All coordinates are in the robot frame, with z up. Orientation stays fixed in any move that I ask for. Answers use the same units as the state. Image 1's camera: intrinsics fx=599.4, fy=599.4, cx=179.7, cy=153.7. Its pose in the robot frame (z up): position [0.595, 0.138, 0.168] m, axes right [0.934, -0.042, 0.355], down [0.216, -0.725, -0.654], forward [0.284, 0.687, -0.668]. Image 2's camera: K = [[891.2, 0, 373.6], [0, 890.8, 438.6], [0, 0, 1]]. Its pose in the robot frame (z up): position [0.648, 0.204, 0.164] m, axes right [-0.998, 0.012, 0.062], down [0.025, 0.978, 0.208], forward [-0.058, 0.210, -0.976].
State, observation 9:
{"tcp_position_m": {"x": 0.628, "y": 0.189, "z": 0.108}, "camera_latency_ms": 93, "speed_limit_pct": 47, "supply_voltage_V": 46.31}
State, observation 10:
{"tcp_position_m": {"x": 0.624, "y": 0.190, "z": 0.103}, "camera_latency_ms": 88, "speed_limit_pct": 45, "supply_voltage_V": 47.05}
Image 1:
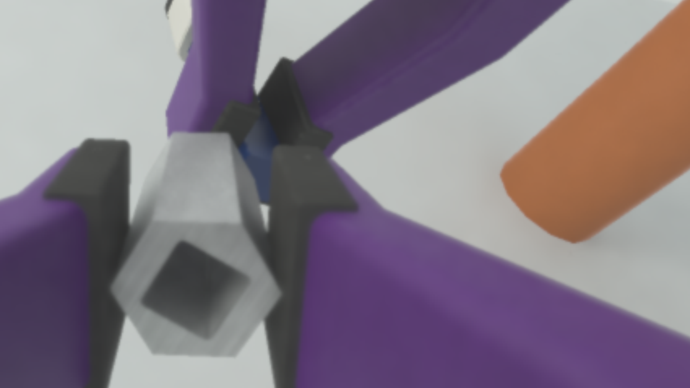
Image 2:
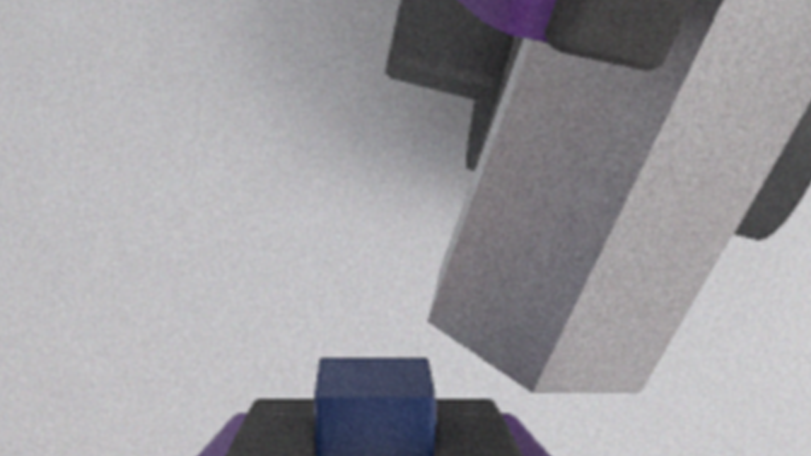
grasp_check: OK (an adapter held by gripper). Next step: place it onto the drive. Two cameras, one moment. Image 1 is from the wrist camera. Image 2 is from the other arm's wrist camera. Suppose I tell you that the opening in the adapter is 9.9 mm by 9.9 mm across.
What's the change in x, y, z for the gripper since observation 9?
{"x": -0.004, "y": 0.001, "z": -0.005}
